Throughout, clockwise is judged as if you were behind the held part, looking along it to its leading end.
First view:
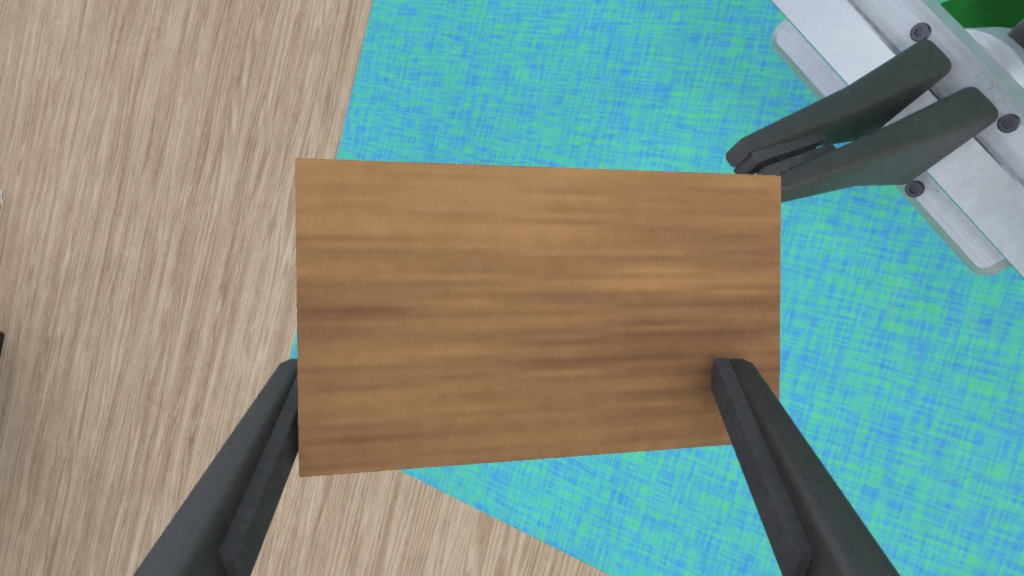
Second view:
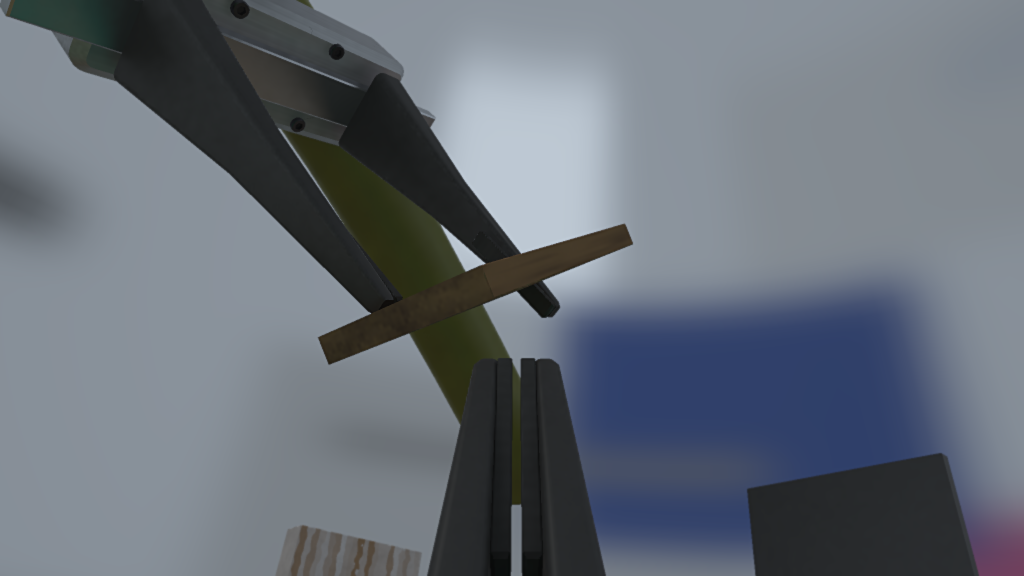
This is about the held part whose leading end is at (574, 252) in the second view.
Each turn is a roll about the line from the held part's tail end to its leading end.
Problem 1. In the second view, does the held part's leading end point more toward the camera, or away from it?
Toward
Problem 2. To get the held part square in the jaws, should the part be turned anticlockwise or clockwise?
Anticlockwise
